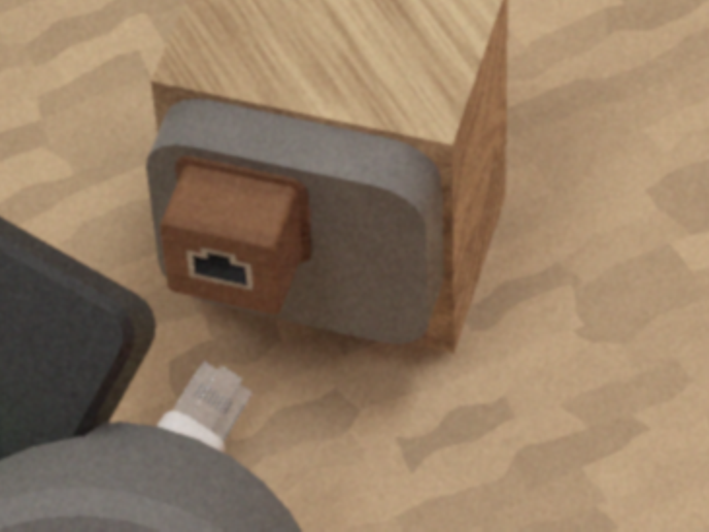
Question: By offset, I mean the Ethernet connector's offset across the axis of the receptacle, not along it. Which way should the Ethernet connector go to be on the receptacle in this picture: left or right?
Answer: left
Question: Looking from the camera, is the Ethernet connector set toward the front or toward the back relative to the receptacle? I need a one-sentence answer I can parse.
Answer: It is set toward the front.
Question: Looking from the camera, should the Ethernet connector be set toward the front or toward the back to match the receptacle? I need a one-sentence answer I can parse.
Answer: It should be set toward the back.
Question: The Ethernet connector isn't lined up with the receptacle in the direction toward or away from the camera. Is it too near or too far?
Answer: Too near
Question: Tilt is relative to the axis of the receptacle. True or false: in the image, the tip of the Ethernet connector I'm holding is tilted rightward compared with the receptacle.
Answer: True
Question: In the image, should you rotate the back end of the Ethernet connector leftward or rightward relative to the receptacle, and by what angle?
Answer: Rightward, 9°
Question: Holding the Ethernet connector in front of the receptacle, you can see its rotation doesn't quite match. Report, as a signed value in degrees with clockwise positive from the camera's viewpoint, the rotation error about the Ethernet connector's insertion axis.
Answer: +23 degrees
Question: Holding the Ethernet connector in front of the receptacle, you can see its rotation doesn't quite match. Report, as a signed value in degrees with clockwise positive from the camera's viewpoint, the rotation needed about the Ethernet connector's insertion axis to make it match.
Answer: -23 degrees
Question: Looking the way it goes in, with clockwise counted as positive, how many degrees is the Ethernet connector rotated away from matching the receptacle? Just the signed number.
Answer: +23
